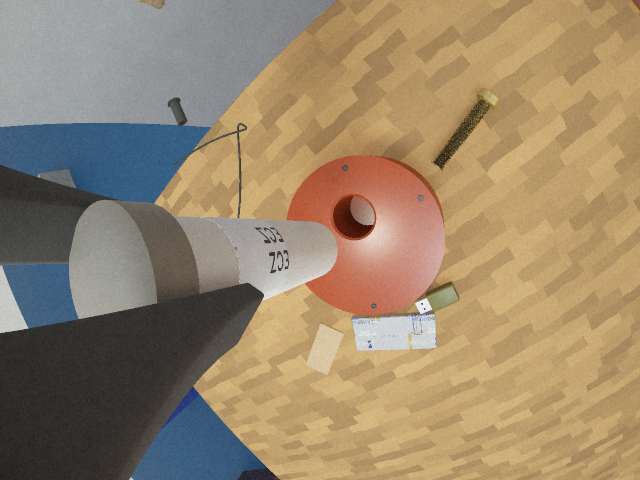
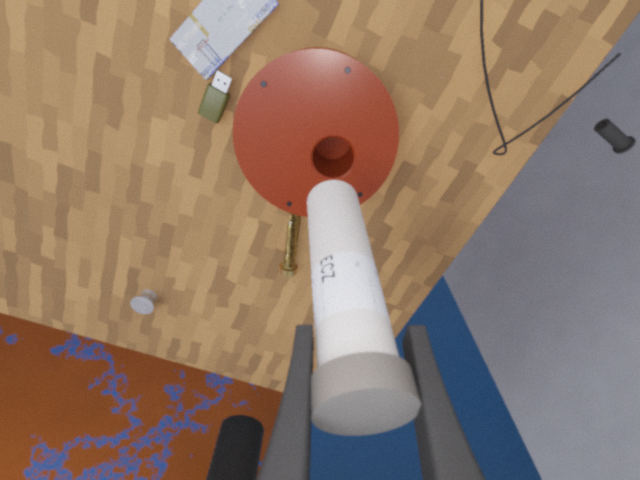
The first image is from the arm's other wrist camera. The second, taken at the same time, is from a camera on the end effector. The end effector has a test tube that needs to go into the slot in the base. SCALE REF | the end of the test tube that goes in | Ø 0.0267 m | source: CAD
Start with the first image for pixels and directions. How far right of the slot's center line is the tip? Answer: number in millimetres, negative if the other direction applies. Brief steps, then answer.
Tip at (311, 249), slot at (352, 217)
Gap along the axis ≈ 78.7 mm
Pushed straight in, it lands at (353, 220)
Its miss has a component of 0.8 px right
Scale that way ≈ 1.38 px/mm
Offset = 0.8 / 1.38 = 0.6 mm
=> 0.6
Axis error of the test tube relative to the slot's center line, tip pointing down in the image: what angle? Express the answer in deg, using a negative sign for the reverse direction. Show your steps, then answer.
Tip at (311, 249)
50 mm back along its center line: (257, 259)
If it were straight, that would be at (256, 288)
The difference has a component of 28.1 px up in the image
At about 2.77 px/mm, that's 28.1 / 2.77 = 10.1 mm
Its rear end leans asin(10.1 / 50) = 12° that way, so its tip points down in the image
=> 12
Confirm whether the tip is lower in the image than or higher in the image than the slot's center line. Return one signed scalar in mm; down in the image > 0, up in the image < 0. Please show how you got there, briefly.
Tip at (311, 249), slot at (352, 217)
Gap along the axis ≈ 78.7 mm
Pushed straight in, it lands at (353, 220)
Its miss has a component of 2.6 px down in the image
Scale that way ≈ 1.4 px/mm
Offset = 2.6 / 1.4 = 1.9 mm
=> 1.9
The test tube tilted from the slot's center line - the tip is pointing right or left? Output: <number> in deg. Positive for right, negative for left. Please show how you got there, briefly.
Tip at (311, 249)
50 mm back along its center line: (257, 259)
If it were straight, that would be at (256, 288)
The difference has a component of 1.3 px right
At about 2.55 px/mm, that's 1.3 / 2.55 = 0.5 mm
Its rear end leans asin(0.5 / 50) = 1° that way, so its tip points left
=> -1
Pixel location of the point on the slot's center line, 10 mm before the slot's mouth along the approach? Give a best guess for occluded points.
(349, 219)
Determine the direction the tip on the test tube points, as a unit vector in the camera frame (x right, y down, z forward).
[0.33, -0.04, 0.94]
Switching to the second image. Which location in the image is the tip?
(332, 201)
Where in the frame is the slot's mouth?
(333, 158)
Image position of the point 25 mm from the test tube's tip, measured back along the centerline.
(337, 231)
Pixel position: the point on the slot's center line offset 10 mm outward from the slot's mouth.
(333, 162)
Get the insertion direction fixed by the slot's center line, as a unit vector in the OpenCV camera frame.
[0.02, -0.51, 0.86]
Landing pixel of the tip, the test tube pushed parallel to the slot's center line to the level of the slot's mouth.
(331, 156)
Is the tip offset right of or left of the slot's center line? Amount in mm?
1.3 mm left
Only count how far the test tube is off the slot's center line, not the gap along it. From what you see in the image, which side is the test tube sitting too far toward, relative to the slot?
The left
